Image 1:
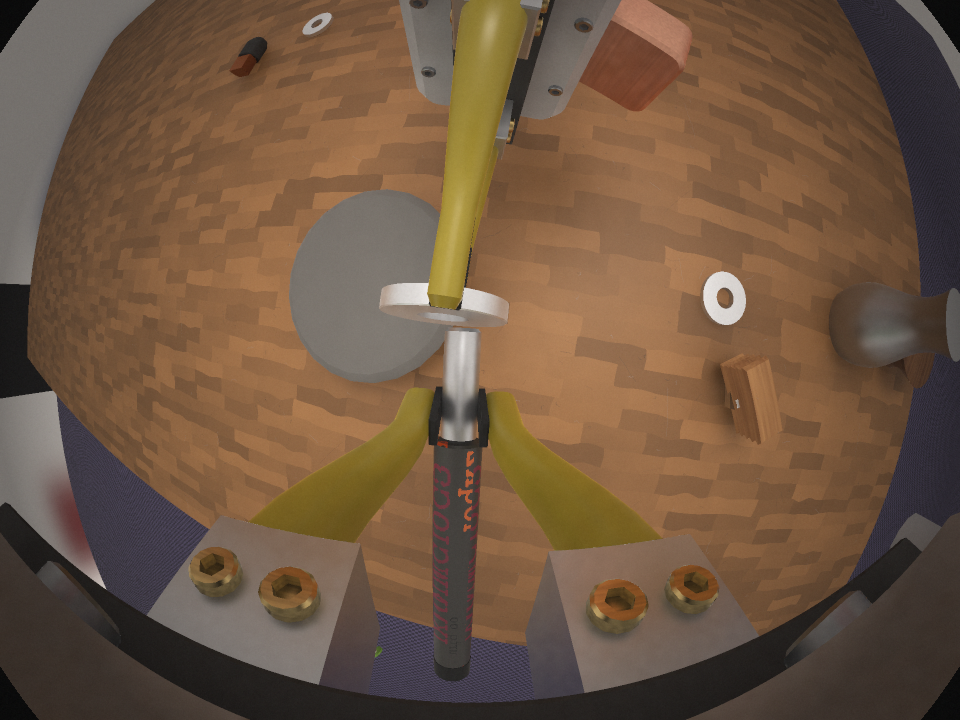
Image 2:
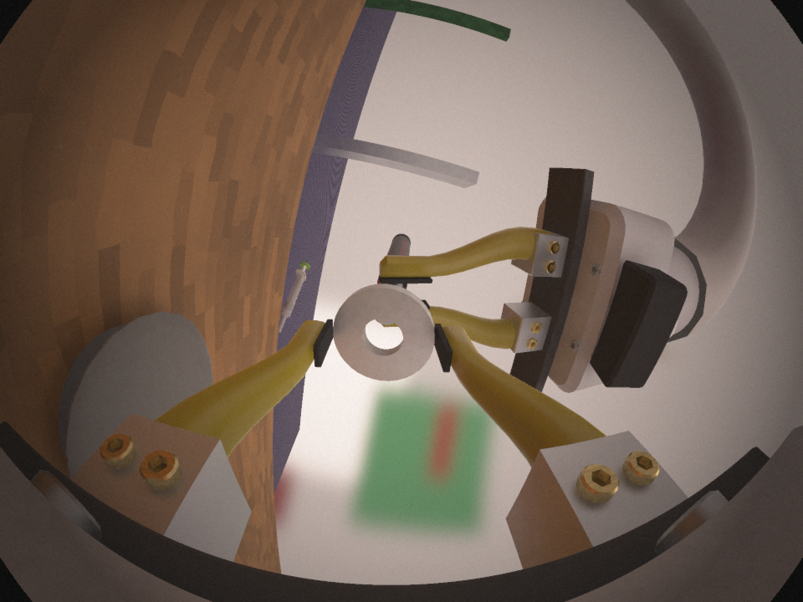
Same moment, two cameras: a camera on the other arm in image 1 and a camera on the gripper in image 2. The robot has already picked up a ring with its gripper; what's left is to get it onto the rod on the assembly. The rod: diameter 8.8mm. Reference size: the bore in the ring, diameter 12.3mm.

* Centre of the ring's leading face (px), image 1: (442, 317)
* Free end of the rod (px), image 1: (463, 328)
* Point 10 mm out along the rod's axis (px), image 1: (465, 287)
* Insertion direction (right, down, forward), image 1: [-0.05, 1.00, 0.04]
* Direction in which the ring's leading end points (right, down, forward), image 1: [-0.11, 0.99, -0.02]
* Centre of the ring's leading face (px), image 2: (384, 331)
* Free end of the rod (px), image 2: (385, 313)
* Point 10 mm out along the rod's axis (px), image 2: (382, 328)
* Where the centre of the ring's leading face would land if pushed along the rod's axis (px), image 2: (385, 327)
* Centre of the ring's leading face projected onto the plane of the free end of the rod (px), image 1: (442, 327)

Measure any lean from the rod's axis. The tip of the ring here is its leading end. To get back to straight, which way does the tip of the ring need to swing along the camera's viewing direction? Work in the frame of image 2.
Toward the camera

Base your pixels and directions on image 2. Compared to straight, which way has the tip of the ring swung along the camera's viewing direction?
Away from the camera

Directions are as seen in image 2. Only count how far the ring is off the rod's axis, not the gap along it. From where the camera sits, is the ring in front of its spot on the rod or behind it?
behind

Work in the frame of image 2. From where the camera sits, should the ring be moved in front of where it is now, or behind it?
in front

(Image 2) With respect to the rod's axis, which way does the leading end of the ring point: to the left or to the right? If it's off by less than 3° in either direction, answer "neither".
Right

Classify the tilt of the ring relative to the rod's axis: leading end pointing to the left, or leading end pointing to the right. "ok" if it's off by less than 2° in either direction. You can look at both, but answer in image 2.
Right

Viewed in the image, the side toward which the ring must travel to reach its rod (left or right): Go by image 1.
Right

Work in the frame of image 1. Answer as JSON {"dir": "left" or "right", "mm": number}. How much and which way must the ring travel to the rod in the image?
{"dir": "right", "mm": 5.1}
